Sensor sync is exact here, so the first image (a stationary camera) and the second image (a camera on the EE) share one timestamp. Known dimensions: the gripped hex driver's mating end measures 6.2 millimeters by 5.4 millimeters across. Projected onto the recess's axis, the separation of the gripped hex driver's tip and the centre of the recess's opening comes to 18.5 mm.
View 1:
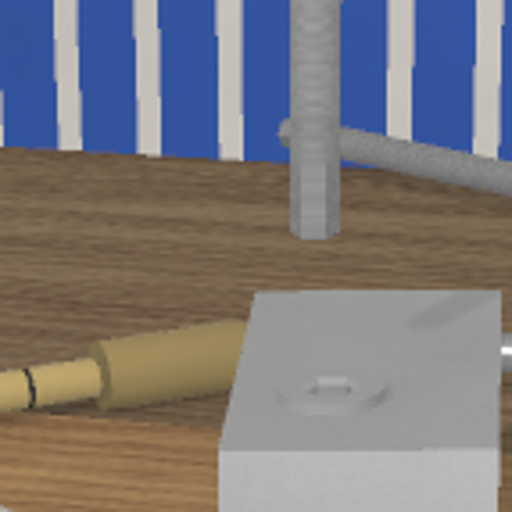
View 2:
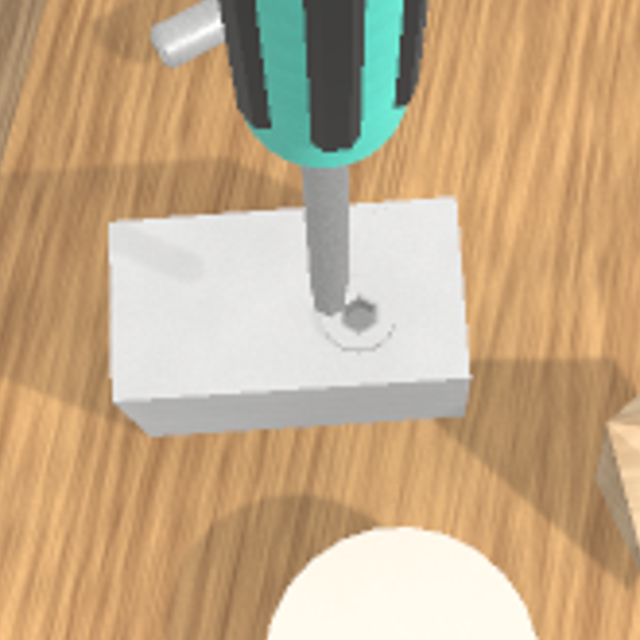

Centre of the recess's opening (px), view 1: (330, 386)
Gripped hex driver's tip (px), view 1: (315, 234)
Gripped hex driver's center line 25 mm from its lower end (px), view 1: (315, 34)
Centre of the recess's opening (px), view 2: (358, 313)
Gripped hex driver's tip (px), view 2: (329, 300)
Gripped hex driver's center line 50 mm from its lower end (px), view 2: (326, 200)
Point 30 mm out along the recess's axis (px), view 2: (350, 266)
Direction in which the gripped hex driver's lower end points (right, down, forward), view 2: [0.01, 0.24, 0.97]
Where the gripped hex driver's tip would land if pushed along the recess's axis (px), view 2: (336, 326)
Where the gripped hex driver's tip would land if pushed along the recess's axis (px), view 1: (315, 375)
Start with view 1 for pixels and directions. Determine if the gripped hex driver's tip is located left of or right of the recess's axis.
Left
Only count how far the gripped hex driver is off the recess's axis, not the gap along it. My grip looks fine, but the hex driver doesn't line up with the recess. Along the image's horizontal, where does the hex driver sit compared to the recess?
To the left of it.
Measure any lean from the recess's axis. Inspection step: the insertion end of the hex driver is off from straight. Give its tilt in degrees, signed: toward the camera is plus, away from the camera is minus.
-3°
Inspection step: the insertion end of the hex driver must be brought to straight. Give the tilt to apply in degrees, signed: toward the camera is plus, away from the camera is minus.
3°
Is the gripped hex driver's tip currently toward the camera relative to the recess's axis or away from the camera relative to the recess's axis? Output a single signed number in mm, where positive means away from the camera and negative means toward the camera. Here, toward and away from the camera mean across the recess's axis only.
4.4
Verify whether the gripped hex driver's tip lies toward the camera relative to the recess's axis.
No
